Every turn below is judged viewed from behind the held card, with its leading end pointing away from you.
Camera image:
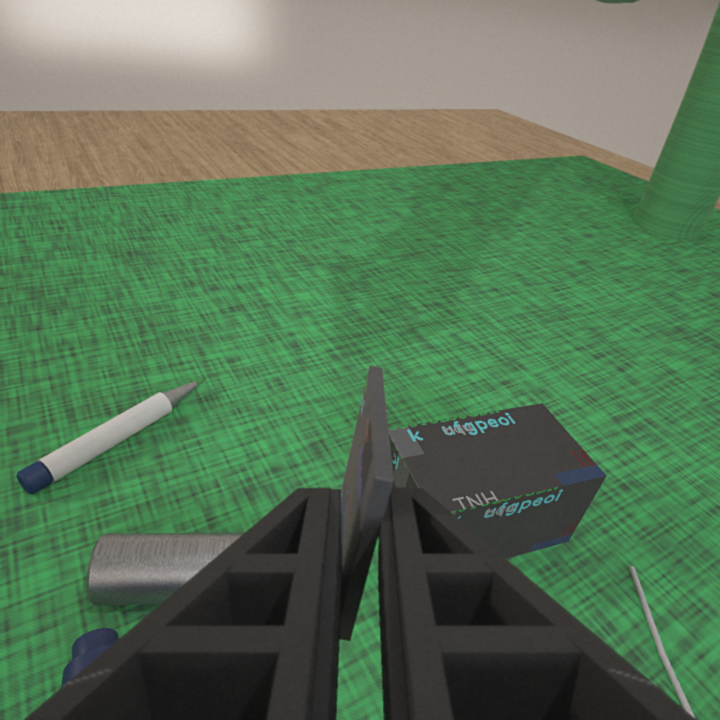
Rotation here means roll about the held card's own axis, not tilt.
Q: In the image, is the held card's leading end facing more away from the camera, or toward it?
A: away
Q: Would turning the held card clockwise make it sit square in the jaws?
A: no
